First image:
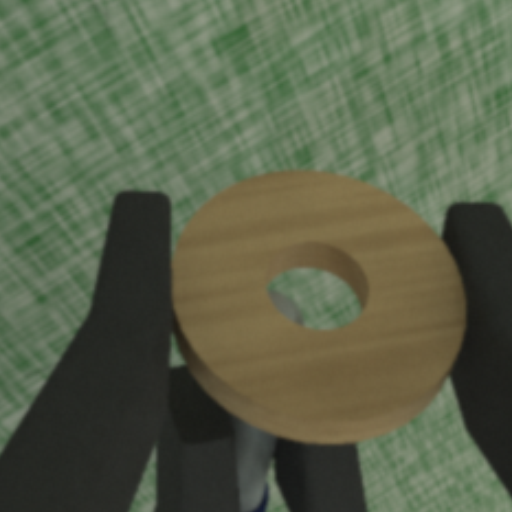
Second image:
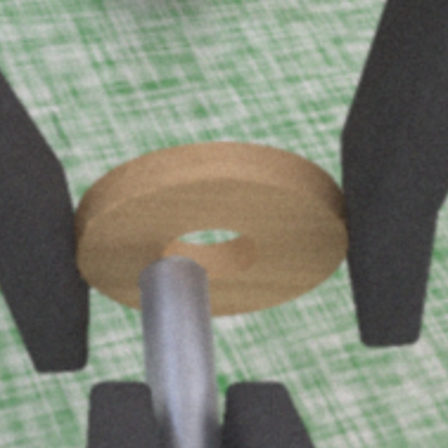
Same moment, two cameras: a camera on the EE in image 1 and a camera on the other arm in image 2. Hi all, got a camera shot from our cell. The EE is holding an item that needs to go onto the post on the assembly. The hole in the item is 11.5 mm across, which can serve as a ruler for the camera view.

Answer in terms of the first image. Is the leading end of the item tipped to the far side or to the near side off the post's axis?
near side
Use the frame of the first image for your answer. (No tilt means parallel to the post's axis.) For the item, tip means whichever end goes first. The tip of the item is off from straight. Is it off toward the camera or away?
toward
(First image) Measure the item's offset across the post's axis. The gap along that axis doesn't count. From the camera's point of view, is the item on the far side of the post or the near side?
The far side
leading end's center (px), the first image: (311, 309)
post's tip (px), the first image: (269, 316)
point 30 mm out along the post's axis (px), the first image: (300, 162)
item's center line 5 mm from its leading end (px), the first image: (316, 284)
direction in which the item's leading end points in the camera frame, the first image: [-0.02, 0.73, 0.69]
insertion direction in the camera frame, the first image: [-0.01, 0.68, 0.73]
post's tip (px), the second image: (172, 267)
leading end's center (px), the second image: (210, 255)
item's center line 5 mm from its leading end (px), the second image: (207, 220)
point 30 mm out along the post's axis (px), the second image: (156, 63)
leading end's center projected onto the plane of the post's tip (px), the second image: (211, 264)
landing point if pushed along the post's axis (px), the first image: (310, 315)
